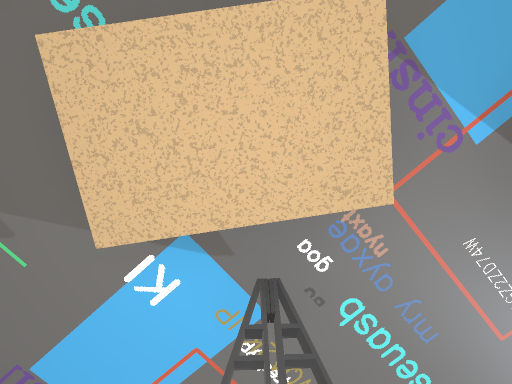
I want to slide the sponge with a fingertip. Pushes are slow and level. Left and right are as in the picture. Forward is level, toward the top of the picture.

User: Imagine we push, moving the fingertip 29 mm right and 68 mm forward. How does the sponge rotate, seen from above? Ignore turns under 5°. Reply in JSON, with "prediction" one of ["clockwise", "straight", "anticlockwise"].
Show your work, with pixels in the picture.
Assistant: The push goes from (267, 283) to (341, 130).
In the picture, it goes mostly up.
The center of mass is at (232, 128).
The push's line passes right of the center of mass.
Pushing up, right of the center of mass, turns it counterclockwise.
Answer: {"prediction": "anticlockwise"}

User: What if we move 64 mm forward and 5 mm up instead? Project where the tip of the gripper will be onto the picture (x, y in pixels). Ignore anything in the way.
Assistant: (270, 140)

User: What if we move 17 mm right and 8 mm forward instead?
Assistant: (306, 267)
